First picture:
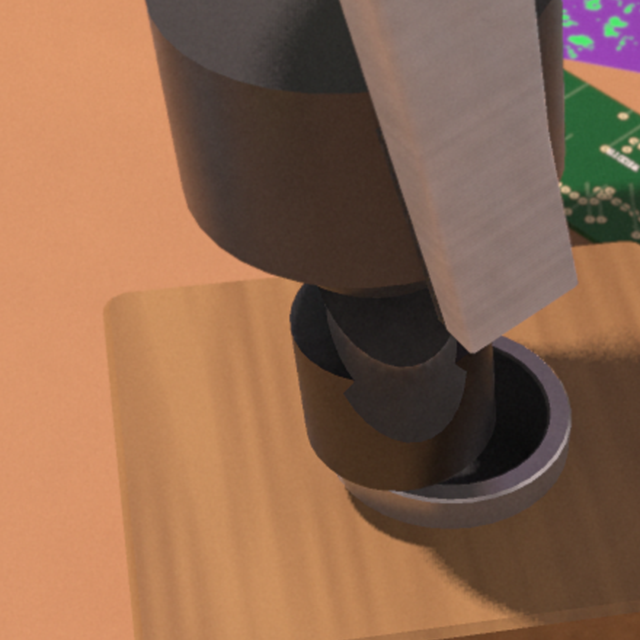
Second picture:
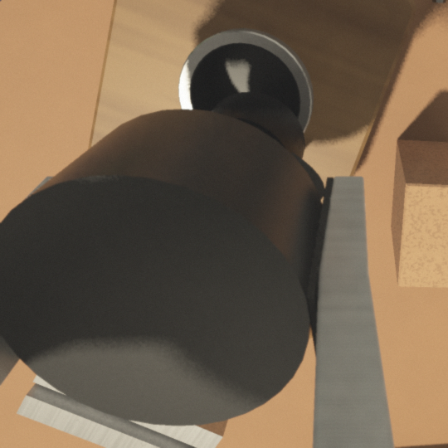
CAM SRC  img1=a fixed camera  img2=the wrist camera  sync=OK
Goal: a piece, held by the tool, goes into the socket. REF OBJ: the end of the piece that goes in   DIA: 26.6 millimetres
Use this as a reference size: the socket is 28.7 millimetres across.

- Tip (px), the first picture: [401, 423]
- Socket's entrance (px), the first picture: [448, 408]
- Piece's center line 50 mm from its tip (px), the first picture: [372, 143]
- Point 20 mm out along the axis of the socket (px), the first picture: [453, 307]
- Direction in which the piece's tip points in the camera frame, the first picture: [0.03, 0.70, 0.71]
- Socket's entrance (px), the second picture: [245, 99]
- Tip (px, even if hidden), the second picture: [256, 138]
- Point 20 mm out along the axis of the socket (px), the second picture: [229, 118]
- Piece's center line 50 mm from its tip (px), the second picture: [202, 231]
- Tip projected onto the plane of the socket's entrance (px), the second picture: [259, 134]
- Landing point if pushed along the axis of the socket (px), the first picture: [401, 445]

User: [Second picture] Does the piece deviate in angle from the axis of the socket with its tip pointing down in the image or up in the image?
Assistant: Up

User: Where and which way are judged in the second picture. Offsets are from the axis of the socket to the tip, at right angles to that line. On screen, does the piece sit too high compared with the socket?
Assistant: No

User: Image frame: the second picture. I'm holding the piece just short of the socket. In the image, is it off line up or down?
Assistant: down

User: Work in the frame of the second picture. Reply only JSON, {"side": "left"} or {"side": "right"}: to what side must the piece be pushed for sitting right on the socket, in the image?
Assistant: {"side": "left"}

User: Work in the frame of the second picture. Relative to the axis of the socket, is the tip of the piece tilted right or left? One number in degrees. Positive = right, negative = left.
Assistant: +2

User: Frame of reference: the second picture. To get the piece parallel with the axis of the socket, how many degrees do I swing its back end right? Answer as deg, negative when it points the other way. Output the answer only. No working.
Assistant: +2

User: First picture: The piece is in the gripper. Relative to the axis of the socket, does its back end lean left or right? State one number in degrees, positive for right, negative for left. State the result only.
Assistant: -5

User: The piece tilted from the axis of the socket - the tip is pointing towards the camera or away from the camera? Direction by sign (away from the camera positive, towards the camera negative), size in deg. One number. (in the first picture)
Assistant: +1
